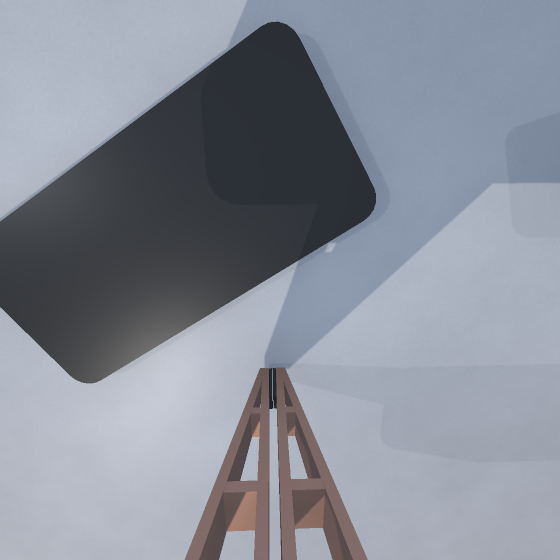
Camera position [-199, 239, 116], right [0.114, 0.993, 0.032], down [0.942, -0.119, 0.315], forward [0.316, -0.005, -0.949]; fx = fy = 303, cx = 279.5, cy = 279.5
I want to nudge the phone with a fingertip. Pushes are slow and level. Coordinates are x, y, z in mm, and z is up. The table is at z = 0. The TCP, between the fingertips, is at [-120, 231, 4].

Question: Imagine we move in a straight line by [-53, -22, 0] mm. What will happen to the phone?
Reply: It slides along with almost no turn.

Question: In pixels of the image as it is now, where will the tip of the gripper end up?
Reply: [198, 262]
